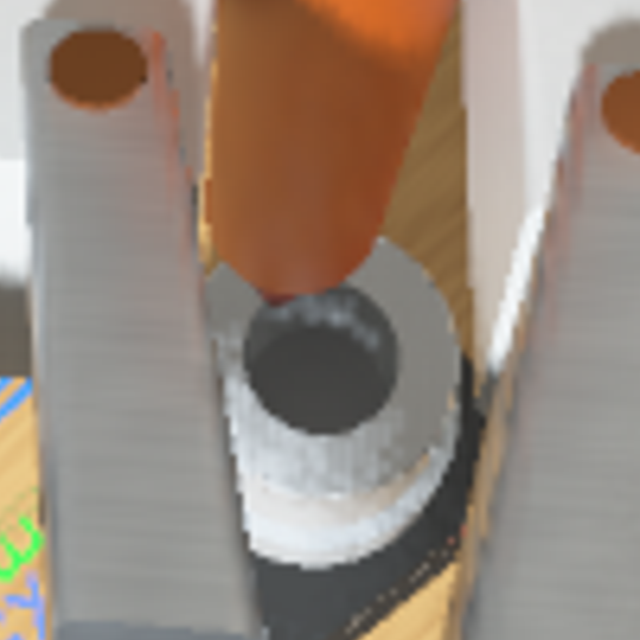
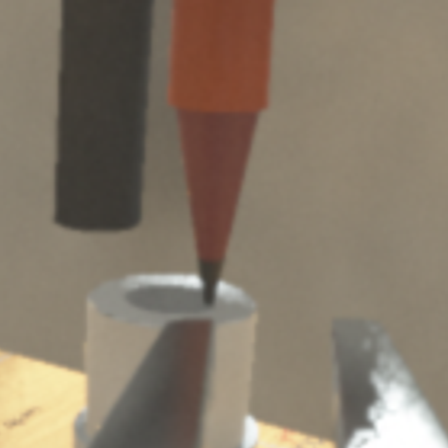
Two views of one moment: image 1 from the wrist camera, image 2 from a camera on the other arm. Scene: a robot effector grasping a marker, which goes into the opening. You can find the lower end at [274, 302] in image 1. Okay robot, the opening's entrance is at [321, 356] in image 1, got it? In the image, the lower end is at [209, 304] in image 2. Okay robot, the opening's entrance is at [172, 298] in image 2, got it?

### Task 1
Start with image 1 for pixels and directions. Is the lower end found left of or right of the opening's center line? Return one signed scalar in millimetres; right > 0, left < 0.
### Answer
-4.5
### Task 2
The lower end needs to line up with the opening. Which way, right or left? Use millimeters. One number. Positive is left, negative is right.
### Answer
-4.5
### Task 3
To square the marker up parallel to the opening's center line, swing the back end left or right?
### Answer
Left
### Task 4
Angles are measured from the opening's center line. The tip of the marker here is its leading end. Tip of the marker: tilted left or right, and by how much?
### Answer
Left by 2°
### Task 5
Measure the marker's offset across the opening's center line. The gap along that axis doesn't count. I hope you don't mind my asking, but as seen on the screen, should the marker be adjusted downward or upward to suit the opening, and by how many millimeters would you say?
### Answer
Downward, 5.2 mm
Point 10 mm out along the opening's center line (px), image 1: [325, 334]
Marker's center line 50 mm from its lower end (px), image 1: [306, 139]
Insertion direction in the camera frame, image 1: [0.05, 0.39, 0.92]
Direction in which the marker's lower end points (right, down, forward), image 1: [0.01, 0.41, 0.91]
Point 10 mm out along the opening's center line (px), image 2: [176, 238]
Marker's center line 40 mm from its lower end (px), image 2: [220, 49]
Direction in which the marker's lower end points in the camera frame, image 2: [-0.06, 0.91, 0.40]
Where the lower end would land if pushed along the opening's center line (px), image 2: [208, 308]
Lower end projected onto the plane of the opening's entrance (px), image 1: [274, 303]
